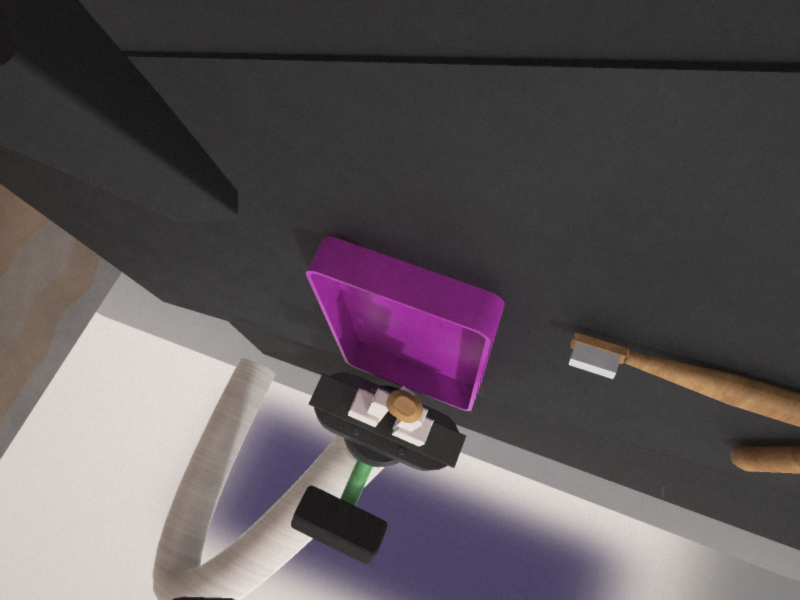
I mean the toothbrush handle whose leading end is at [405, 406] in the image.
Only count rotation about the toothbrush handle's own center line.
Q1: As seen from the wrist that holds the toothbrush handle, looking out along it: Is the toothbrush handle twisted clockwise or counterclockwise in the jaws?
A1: Counterclockwise

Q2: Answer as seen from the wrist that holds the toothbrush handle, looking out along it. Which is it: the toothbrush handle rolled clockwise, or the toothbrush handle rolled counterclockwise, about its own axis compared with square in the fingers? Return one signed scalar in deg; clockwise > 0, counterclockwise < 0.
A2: -9

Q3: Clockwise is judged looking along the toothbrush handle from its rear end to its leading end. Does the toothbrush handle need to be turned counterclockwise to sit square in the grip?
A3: No
